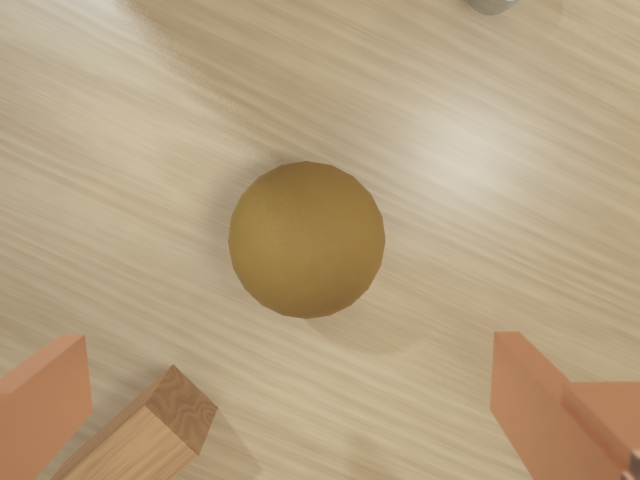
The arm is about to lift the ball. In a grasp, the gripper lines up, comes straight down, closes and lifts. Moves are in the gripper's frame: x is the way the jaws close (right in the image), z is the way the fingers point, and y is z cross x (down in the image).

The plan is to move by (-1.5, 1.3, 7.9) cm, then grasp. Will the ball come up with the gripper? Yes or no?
No

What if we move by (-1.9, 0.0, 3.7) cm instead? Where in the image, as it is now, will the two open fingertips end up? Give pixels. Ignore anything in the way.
(86, 324) and (401, 322)
